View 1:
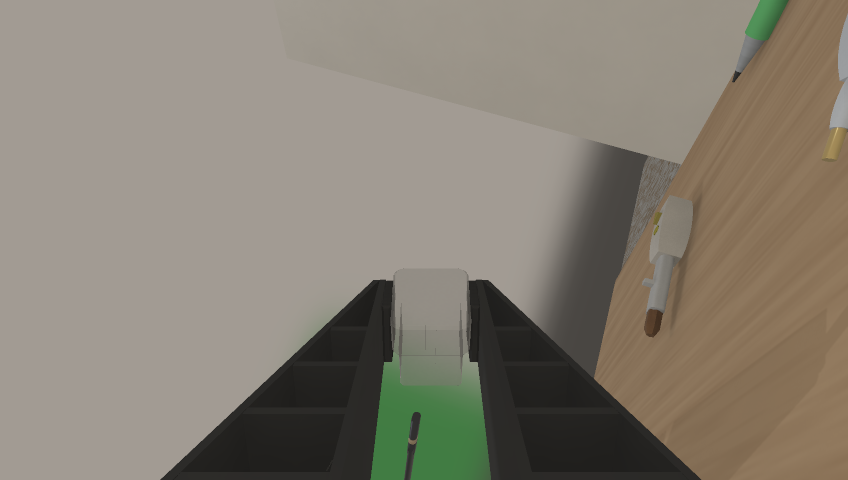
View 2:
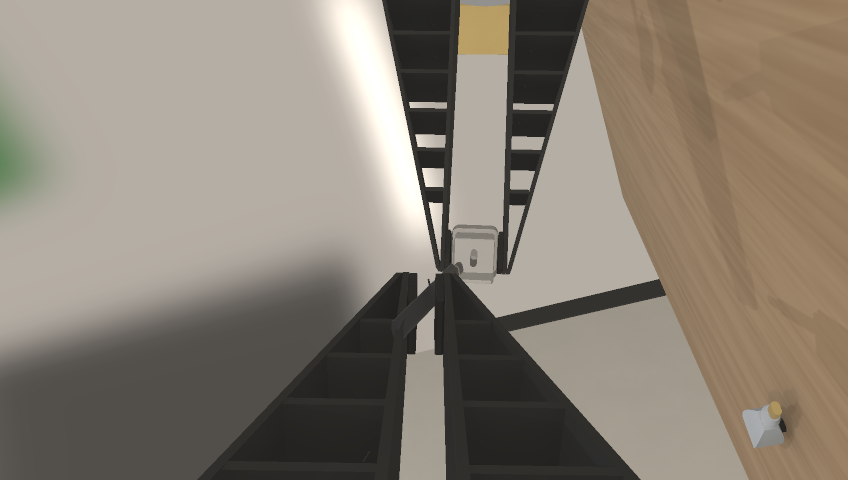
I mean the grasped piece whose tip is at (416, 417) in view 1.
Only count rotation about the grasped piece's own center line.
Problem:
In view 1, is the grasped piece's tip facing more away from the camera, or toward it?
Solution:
Toward
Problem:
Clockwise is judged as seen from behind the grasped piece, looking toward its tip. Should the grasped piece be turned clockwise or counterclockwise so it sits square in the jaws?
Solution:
Clockwise
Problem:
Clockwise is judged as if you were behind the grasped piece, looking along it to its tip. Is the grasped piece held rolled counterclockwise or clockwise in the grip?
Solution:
Counterclockwise
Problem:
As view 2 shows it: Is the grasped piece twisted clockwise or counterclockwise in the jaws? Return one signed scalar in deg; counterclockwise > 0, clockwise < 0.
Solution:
+13
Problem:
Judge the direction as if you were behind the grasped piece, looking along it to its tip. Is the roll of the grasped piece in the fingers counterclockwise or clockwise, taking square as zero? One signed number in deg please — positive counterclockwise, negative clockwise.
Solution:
+13
